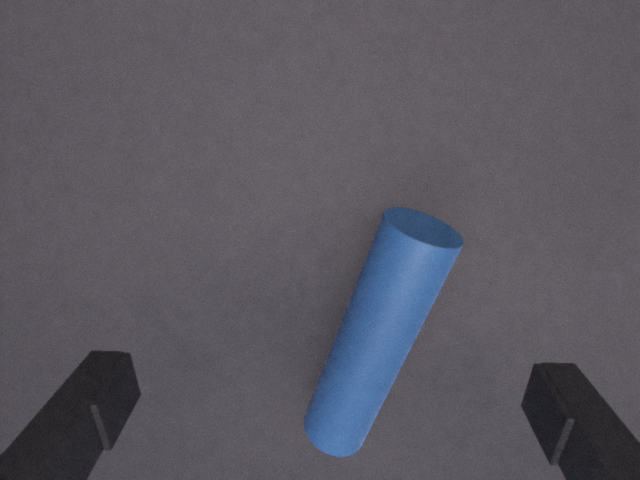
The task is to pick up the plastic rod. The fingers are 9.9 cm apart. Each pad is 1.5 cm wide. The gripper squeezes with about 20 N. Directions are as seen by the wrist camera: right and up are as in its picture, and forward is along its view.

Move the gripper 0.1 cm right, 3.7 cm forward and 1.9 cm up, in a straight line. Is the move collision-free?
Yes
